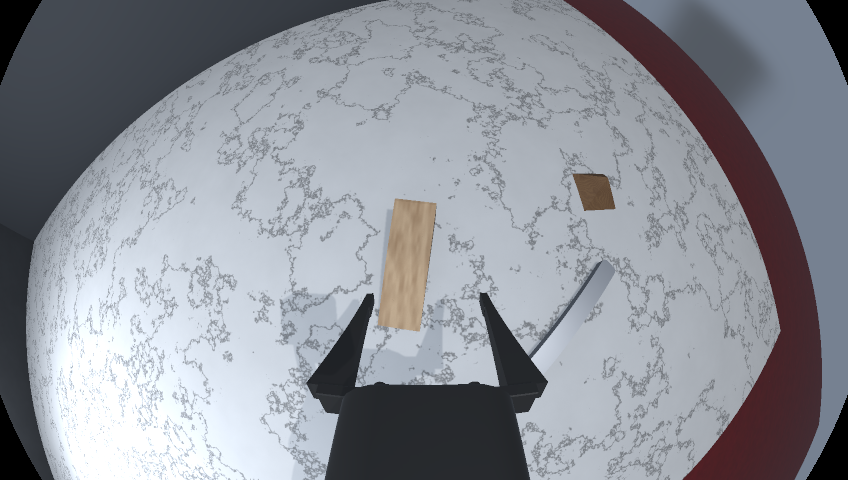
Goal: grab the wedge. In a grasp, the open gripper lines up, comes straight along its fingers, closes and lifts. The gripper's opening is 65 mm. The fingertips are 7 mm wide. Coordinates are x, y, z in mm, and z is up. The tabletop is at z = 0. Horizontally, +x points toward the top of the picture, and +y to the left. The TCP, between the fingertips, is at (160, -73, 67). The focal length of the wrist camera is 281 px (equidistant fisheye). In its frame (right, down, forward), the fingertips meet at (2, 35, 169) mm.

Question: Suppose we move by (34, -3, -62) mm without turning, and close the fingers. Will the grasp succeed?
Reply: No

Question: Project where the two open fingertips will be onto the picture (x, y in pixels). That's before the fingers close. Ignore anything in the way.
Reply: (392, 267) and (468, 267)

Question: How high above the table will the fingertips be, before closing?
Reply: 5 mm

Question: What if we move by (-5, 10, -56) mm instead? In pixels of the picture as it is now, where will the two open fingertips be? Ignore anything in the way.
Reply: (374, 312) and (454, 312)

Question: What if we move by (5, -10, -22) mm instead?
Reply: (393, 295) and (486, 294)

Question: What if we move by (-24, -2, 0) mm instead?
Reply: (376, 336) and (484, 336)

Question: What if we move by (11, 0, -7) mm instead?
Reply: (376, 281) and (476, 281)
